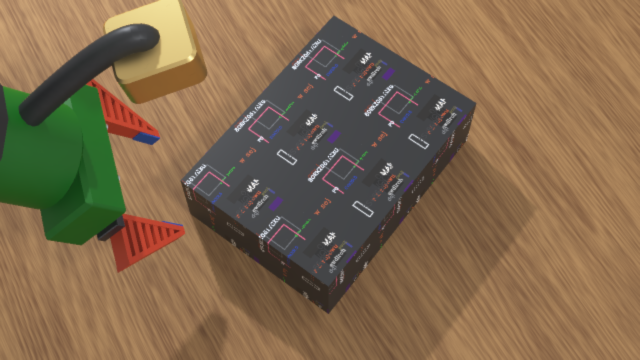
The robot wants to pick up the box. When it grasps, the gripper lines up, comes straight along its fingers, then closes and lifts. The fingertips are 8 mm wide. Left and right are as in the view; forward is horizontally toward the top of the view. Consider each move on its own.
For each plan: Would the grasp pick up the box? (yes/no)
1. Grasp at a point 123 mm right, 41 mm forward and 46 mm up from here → no
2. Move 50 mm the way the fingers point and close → no
